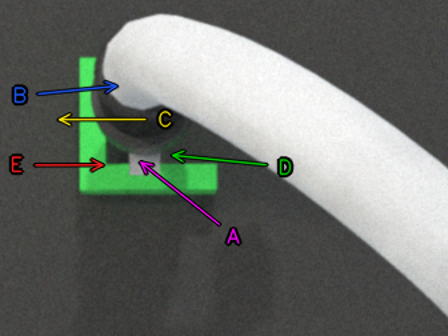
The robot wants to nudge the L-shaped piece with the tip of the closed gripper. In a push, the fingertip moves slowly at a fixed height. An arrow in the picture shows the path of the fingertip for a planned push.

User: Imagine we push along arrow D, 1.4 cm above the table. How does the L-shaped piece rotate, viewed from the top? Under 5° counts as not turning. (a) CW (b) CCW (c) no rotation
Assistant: c
